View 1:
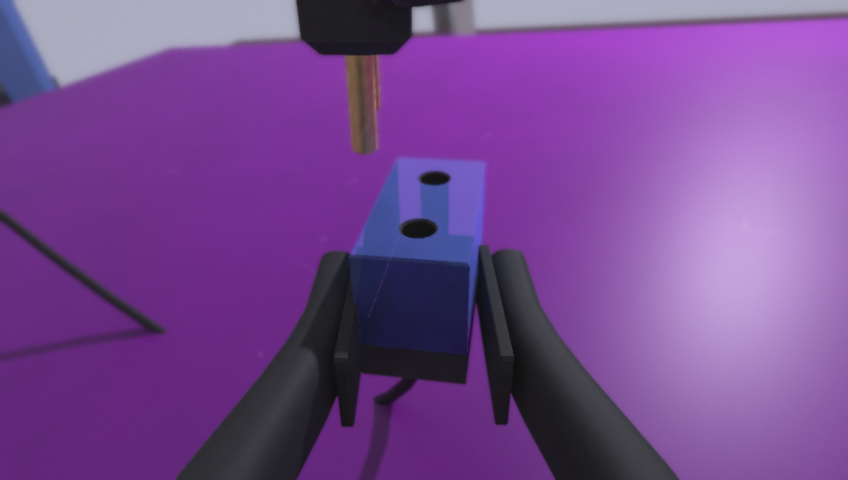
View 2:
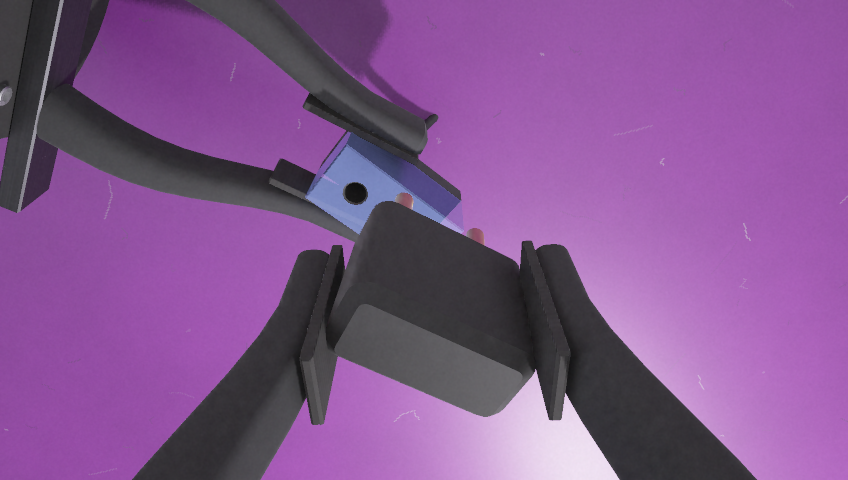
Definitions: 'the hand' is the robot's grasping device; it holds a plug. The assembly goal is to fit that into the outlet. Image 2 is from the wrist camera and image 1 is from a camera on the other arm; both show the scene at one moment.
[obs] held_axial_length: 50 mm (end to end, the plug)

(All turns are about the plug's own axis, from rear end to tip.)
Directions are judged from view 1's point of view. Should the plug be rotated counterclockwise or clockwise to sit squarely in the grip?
counterclockwise
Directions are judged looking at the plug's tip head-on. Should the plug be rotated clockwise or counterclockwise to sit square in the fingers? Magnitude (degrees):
clockwise, 29 degrees
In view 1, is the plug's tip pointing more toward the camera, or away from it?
away
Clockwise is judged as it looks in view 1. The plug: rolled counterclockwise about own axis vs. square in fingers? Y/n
no
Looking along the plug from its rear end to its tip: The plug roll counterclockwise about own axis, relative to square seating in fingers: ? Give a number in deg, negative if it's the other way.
-29
